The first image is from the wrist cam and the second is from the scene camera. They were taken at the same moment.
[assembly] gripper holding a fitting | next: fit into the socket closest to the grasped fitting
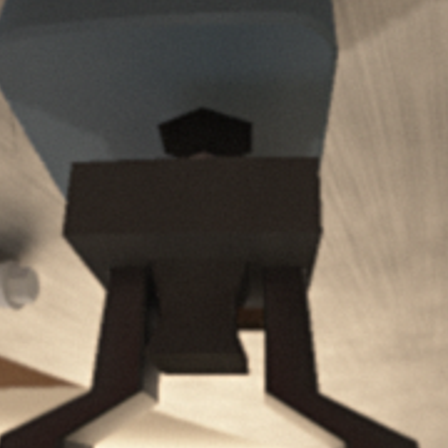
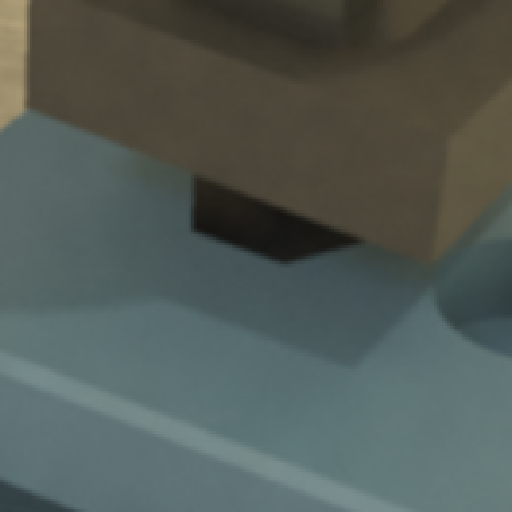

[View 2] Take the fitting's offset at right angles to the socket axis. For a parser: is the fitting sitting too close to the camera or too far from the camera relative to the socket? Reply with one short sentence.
It is too close to the camera.
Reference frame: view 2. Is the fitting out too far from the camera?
No
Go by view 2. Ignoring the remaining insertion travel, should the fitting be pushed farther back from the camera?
Yes.
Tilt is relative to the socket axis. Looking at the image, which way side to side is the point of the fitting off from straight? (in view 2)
Left
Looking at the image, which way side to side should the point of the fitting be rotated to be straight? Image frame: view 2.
Right
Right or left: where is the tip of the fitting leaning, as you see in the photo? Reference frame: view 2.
left
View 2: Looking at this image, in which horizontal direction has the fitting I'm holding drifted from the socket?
To the right.
